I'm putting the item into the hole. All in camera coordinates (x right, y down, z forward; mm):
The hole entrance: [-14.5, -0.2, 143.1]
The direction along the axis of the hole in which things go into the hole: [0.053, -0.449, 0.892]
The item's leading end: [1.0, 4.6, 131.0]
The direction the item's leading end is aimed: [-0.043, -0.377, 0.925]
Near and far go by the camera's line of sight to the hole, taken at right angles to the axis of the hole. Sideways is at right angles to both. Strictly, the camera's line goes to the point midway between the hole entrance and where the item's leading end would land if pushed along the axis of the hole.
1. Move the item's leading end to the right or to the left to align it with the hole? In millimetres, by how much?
15.6 mm left
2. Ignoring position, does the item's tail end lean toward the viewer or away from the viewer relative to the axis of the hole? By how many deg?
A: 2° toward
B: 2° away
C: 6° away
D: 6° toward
D
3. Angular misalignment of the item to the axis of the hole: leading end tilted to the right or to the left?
Left
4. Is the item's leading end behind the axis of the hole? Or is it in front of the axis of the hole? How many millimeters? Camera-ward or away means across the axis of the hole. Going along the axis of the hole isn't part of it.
4.3 mm in front
